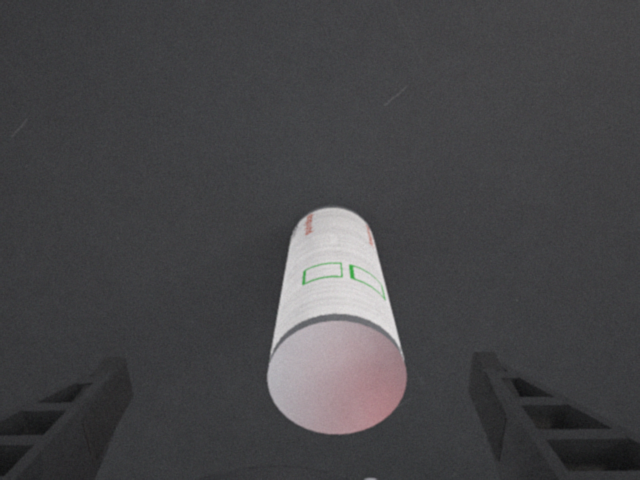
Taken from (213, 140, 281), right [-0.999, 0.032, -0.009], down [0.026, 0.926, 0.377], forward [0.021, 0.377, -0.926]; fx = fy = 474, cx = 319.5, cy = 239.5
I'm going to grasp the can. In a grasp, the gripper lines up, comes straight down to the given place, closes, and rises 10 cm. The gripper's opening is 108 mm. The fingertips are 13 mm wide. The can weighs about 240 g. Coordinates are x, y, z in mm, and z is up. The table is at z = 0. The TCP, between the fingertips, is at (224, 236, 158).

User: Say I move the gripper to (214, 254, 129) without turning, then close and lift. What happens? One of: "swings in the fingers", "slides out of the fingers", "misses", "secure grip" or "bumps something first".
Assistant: secure grip

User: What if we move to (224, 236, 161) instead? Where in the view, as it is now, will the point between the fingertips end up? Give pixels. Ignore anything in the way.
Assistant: (298, 381)

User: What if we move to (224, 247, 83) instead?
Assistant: (308, 291)

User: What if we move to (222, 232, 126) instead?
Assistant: (308, 311)

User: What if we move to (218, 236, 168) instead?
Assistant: (318, 397)
